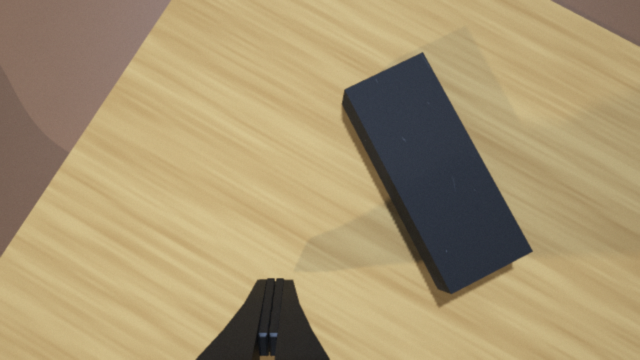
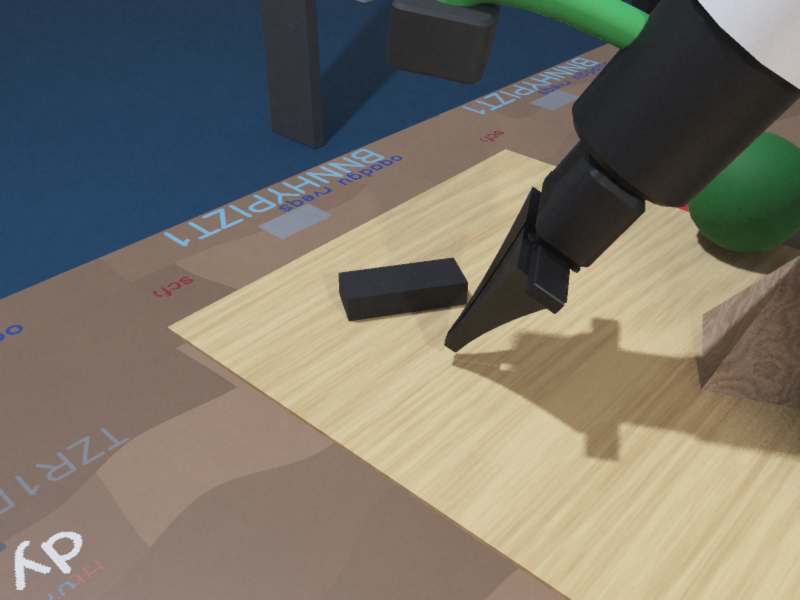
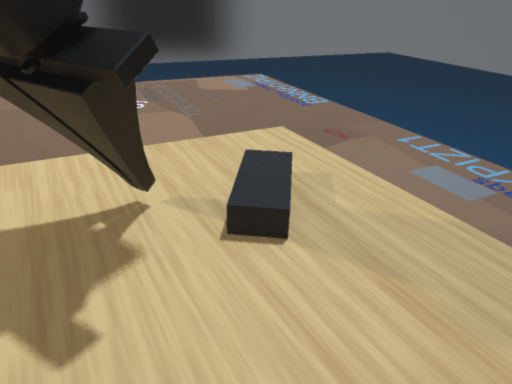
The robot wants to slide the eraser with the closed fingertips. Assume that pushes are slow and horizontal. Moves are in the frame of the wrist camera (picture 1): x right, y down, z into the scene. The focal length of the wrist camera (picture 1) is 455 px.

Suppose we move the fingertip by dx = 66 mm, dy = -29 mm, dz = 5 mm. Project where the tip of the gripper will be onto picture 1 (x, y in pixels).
[519, 176]

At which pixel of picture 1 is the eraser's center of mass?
[430, 172]

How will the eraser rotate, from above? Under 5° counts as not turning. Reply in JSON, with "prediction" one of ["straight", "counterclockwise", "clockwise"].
{"prediction": "counterclockwise"}
